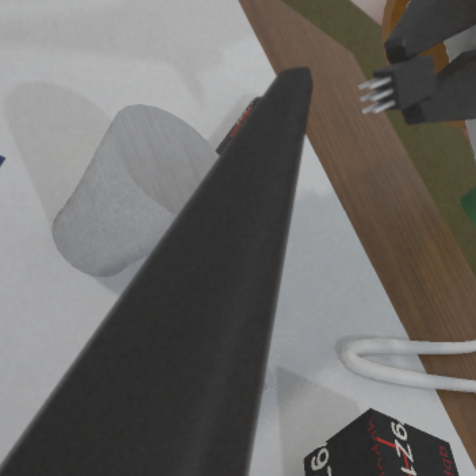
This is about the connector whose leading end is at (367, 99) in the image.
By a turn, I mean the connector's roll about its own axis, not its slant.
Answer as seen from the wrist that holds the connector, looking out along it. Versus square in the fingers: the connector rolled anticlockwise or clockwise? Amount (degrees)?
Anticlockwise, 8°

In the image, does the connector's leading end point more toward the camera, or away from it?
Toward

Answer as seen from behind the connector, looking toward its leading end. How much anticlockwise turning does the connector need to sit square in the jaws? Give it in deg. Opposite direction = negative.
-8

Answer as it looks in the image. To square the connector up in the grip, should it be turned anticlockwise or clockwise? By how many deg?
Anticlockwise, 8°
